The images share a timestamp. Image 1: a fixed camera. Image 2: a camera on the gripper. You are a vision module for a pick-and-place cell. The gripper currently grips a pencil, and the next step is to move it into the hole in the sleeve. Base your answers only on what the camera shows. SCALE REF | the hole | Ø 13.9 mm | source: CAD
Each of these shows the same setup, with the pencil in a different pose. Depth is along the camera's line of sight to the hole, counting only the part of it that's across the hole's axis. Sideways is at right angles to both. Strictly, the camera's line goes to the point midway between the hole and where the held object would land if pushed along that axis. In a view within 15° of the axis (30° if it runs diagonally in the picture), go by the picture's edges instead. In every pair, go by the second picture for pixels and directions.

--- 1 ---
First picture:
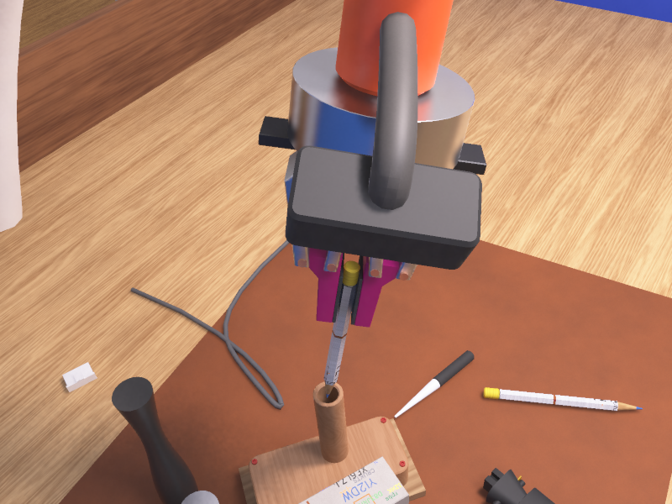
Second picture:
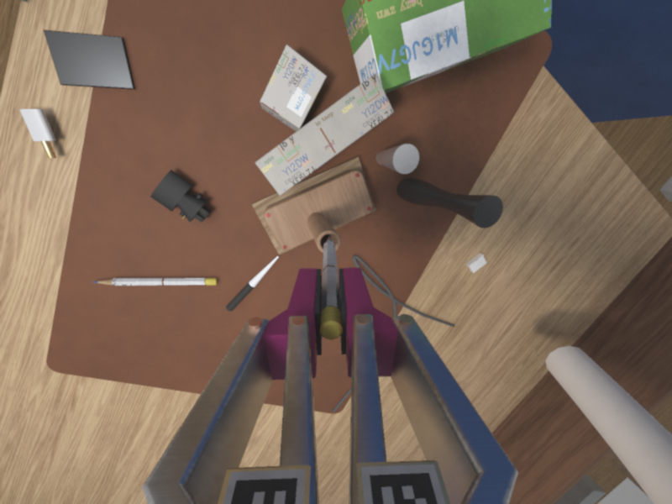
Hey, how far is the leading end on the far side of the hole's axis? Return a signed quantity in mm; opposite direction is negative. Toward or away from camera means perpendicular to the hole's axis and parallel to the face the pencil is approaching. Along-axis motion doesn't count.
-4.7

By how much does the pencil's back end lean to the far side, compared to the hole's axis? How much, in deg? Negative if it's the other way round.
-5

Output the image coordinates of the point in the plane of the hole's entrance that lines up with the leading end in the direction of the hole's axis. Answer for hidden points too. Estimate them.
(328, 236)

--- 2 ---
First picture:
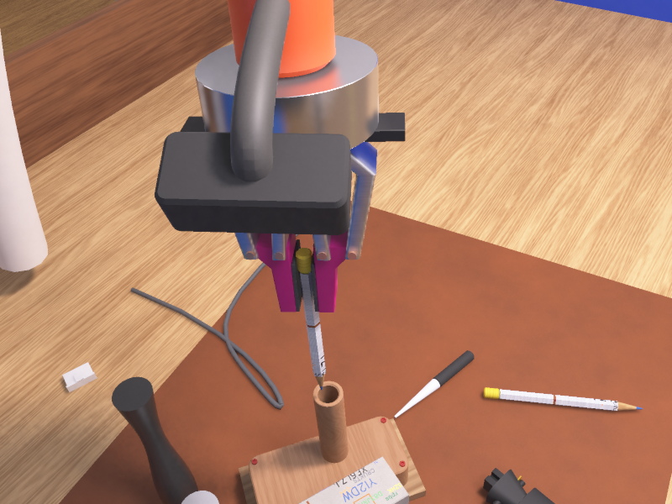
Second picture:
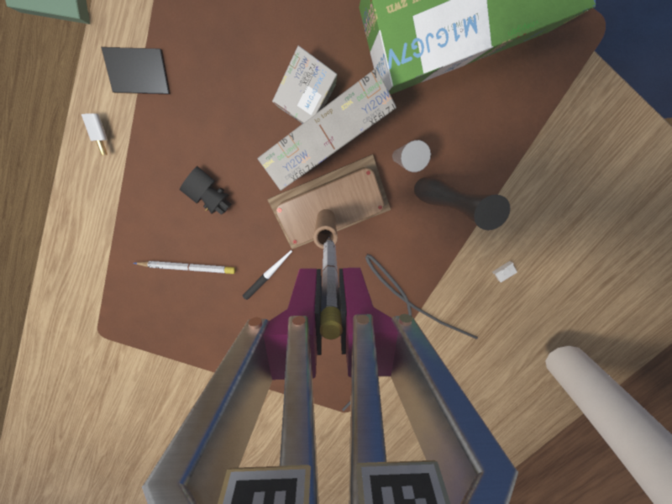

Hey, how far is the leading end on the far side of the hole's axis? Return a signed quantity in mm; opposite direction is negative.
-2.6

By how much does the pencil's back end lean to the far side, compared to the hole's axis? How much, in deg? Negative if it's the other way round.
0

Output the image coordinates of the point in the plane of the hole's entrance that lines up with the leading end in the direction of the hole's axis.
(329, 234)

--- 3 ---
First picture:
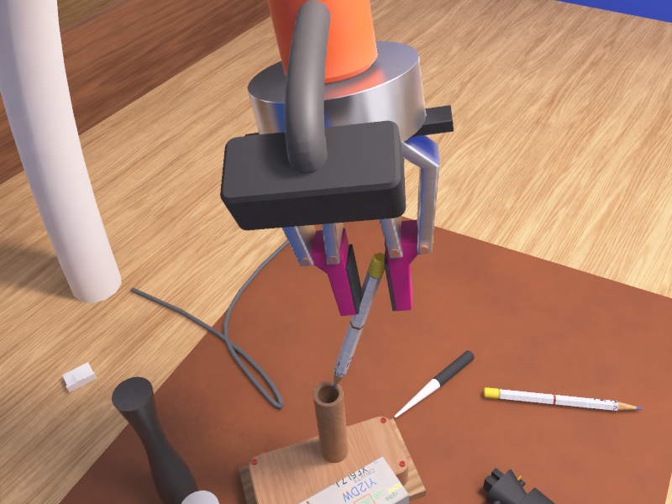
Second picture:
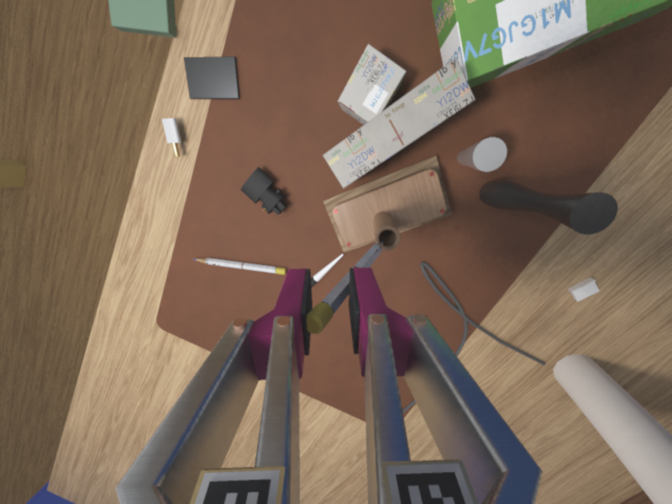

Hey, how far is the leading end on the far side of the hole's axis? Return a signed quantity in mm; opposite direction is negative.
1.5

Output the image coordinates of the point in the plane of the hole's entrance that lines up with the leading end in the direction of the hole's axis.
(382, 241)

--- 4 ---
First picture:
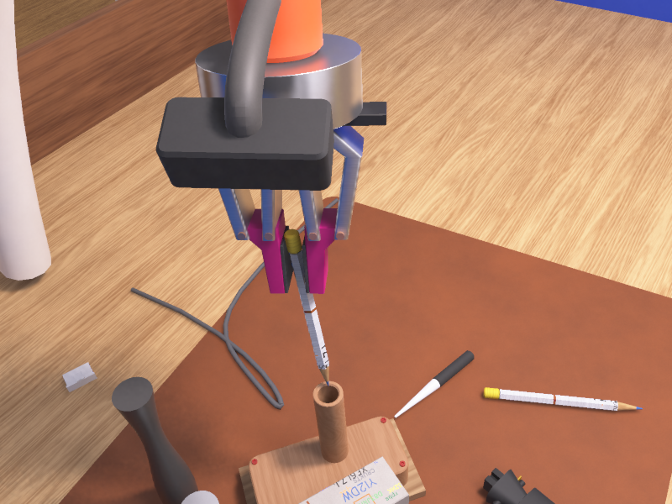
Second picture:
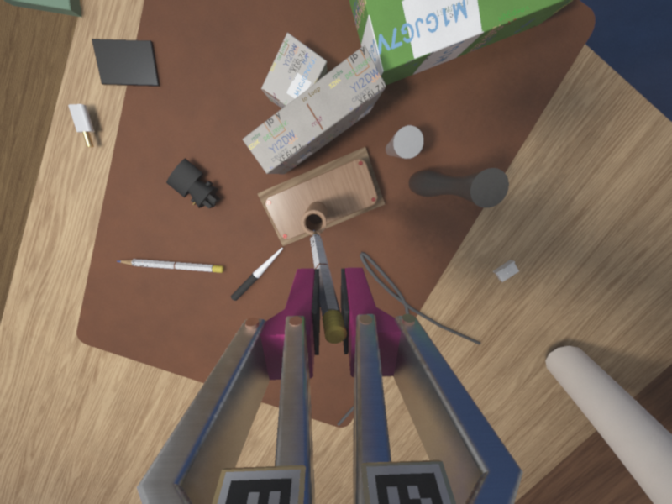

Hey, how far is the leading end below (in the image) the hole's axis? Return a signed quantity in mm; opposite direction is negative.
6.0

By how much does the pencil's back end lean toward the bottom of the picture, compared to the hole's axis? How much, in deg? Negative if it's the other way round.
8

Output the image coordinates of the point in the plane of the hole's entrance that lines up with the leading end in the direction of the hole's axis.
(314, 230)

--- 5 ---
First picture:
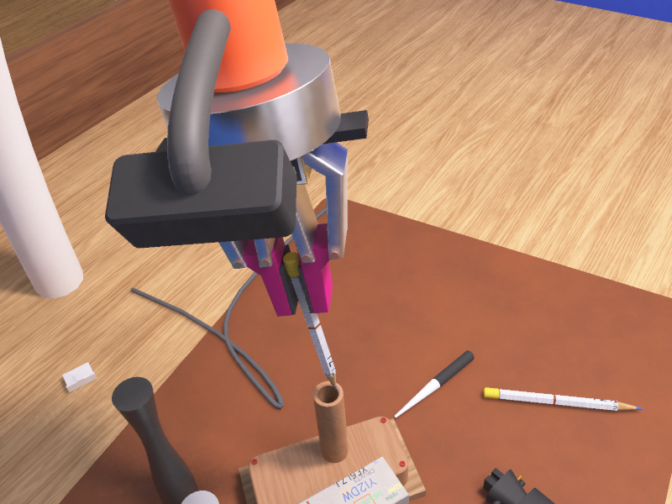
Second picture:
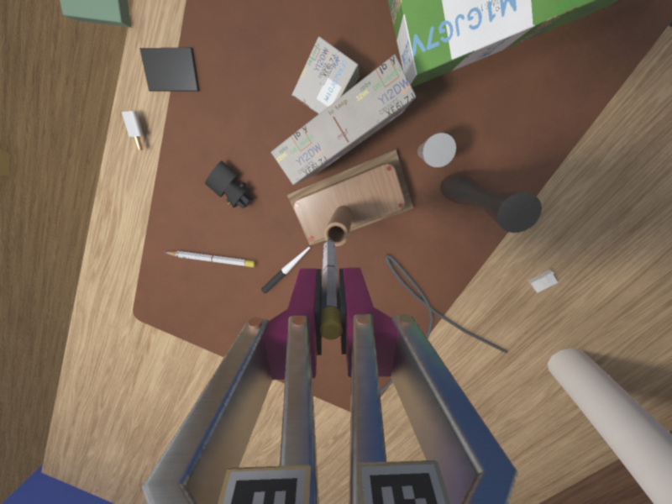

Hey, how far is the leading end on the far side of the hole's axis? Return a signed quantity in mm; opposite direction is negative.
3.9

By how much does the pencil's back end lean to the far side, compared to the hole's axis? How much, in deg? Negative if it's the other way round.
-3

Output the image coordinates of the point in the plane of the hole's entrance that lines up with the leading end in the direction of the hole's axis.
(329, 236)

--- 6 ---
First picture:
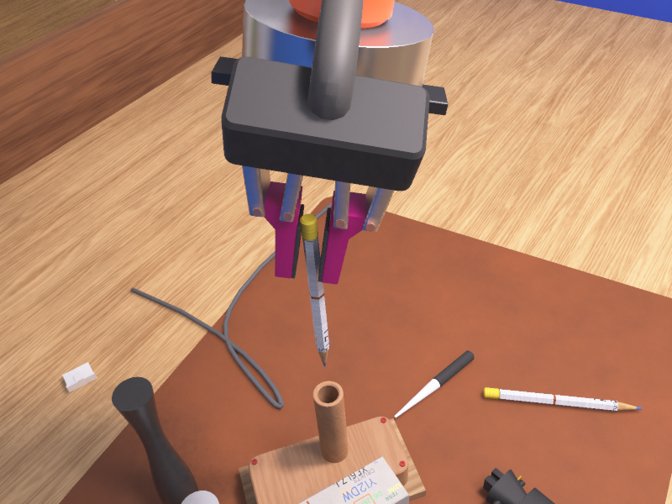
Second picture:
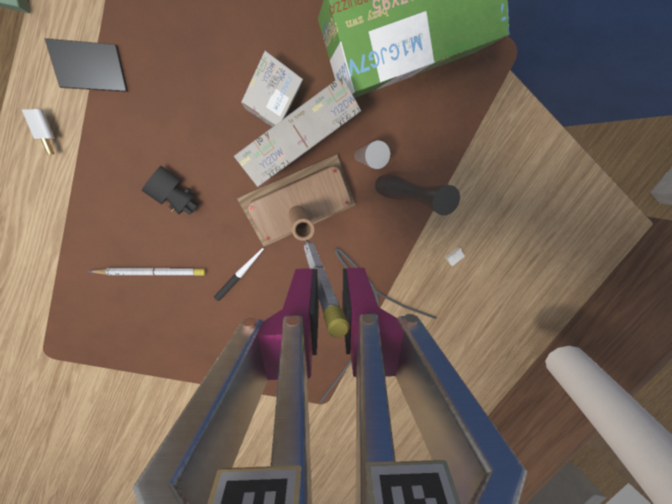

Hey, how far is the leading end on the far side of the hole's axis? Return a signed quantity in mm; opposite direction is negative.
0.8

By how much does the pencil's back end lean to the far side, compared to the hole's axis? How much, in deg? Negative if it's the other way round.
0

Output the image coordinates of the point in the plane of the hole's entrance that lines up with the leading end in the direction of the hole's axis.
(303, 230)
